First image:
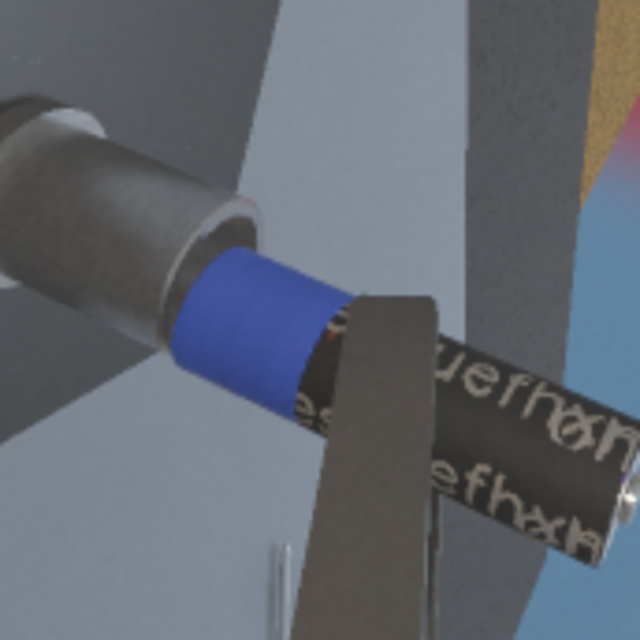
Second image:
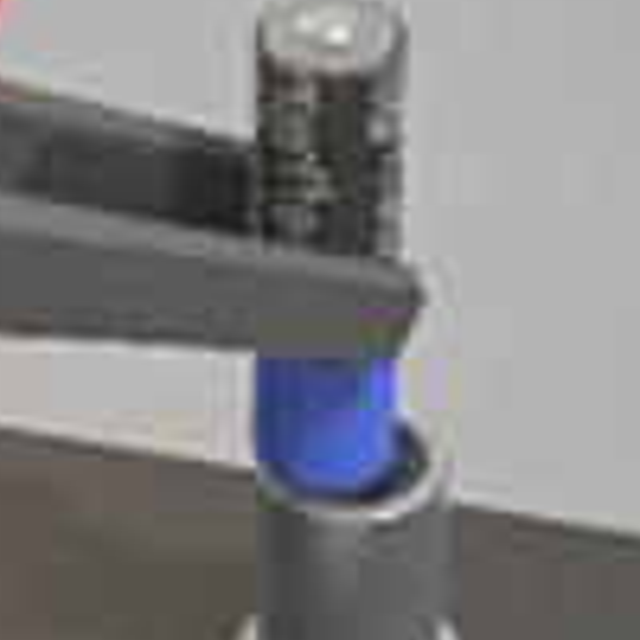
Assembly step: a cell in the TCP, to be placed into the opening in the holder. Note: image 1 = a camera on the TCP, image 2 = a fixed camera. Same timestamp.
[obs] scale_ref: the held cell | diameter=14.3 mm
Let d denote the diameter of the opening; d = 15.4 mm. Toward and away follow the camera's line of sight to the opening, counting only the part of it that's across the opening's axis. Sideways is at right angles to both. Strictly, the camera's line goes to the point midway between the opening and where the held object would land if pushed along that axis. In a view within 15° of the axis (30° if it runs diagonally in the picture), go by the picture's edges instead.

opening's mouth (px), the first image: (216, 278)
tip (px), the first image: (212, 306)
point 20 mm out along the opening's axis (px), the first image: (365, 345)
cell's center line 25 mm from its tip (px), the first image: (406, 395)
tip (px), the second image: (322, 448)
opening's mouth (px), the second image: (353, 457)
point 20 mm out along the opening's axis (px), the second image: (356, 298)
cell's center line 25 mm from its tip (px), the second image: (326, 246)
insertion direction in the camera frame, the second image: [-0.02, 0.77, 0.63]
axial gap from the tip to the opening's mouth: 2.0 mm
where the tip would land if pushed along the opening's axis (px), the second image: (322, 463)
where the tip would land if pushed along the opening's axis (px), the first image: (198, 299)
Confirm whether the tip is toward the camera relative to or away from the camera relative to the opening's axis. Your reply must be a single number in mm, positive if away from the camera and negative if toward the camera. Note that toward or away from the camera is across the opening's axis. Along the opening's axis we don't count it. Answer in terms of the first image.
-1.4
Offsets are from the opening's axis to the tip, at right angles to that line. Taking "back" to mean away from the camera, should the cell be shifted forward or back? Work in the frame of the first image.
back
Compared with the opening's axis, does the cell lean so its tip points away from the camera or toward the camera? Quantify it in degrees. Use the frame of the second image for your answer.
0°
